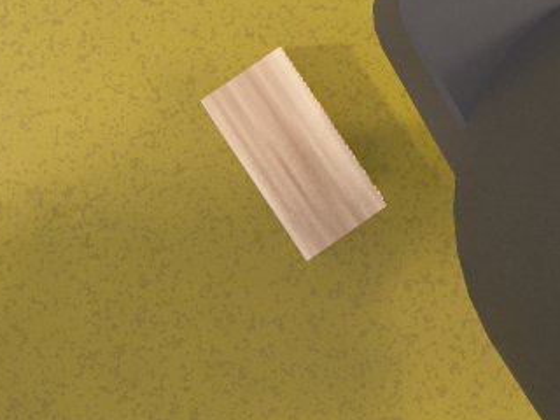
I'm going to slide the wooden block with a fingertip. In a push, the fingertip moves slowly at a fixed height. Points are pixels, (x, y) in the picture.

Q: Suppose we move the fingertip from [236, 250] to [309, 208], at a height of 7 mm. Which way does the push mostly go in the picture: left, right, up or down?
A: right

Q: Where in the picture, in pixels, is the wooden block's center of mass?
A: [293, 149]

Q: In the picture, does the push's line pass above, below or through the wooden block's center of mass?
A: Below it

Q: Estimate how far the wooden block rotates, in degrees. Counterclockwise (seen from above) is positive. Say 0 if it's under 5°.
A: 19
